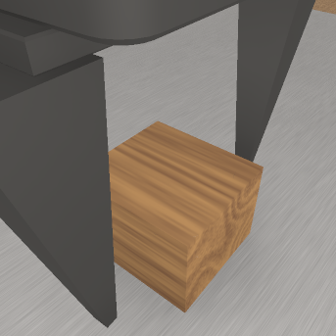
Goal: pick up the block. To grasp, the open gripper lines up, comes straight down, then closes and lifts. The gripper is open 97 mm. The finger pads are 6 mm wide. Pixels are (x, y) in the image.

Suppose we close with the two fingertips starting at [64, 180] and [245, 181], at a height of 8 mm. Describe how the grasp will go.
It slips out as the fingers close.
